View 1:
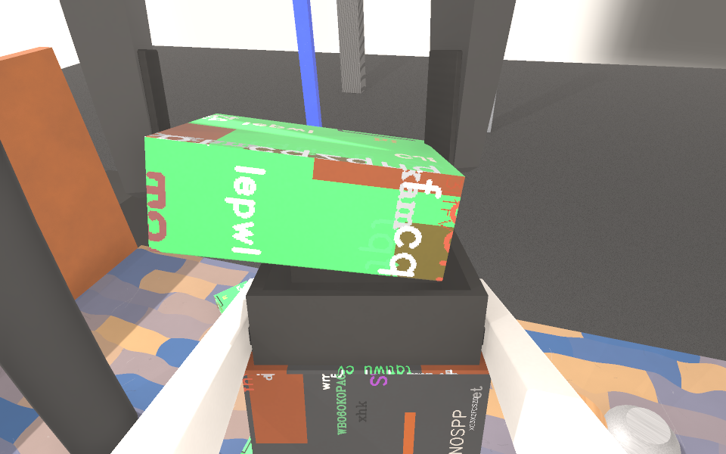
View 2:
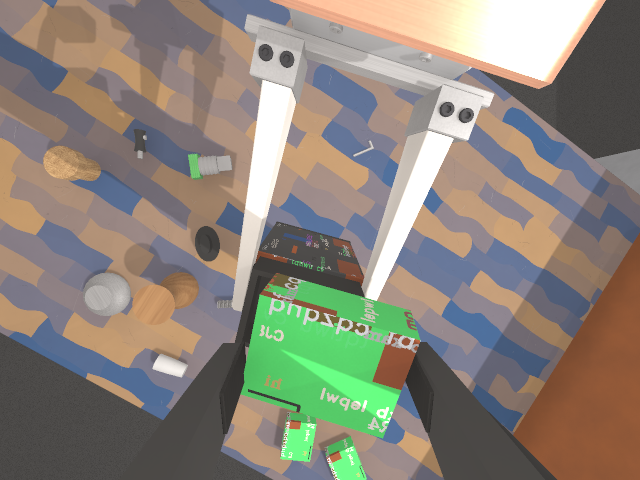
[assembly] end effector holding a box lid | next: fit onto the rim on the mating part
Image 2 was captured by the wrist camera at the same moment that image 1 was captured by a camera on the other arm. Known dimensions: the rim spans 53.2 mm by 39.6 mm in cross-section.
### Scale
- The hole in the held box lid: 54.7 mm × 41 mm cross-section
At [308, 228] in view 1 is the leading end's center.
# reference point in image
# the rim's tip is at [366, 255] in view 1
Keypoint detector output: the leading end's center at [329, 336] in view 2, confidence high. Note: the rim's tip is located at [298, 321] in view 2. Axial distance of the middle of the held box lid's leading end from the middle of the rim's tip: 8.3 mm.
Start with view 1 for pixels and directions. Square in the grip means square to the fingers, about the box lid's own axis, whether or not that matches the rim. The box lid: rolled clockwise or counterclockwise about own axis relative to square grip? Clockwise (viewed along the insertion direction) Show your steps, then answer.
Across its leading end, its midline runs from [189, 215] to [423, 241]
Square in the fingers, that would run from [182, 225] to [415, 231]
So it's rolled about 14° clockwise
Answer: clockwise
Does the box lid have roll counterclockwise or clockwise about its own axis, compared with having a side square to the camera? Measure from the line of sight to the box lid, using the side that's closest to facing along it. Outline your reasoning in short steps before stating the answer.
Across its leading end, its midline runs from [189, 215] to [423, 241]
Square to the camera, that would run from [187, 217] to [422, 239]
So it's rolled about 3° clockwise
Answer: clockwise
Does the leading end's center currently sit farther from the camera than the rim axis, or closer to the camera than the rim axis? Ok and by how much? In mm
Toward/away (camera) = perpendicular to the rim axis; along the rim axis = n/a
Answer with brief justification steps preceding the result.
View 1: leading end at [308, 228], rim at [366, 255]
View 2: leading end at [329, 336], rim at [298, 321]
Let g be the gap along the axis, d the offset away from view 1's camera, and s the offset to the right in view 1
s ≈ -14.6 mm
In view 1 it looks 6.8 mm out along the axis: 0.9 g + 0.44 d + 0.03 s = 6.8
In view 2 it looks 4.8 mm out along the axis: 0.49 g + 0.87 d - 0.07 s = 4.8
Solving: g = 8.2 mm, d = -0.3 mm
Answer: 0.3 mm closer
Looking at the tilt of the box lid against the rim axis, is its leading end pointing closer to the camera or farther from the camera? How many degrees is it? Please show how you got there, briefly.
If it were straight, the box lid would be seen about 68° from end-on
It's seen about 69° from end-on
Its back end leans 69 - 68 = 1° farther from the camera, so its leading end points closer to the camera
Answer: 1° closer
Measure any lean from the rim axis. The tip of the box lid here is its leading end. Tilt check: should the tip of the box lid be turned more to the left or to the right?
right
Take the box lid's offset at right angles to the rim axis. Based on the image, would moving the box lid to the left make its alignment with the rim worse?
Yes
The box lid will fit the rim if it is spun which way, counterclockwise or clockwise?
clockwise
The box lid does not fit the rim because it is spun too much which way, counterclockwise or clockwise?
counterclockwise
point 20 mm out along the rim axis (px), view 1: [366, 182]
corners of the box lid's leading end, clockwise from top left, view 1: [149, 251], [215, 190], [410, 213], [442, 282]
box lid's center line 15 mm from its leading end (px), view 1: [314, 170]
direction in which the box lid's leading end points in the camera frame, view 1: [-0.13, 0.93, 0.34]
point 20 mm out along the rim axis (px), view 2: [295, 346]
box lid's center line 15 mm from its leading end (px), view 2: [325, 356]
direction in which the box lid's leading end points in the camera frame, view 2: [0.13, -0.25, 0.96]
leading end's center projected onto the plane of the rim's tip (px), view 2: [329, 326]
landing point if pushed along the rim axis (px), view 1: [310, 257]
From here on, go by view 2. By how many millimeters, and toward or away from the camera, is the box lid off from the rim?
2.3 mm away from the camera.
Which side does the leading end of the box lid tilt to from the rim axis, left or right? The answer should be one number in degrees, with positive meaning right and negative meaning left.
8
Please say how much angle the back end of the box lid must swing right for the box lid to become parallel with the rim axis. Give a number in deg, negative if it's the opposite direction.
8
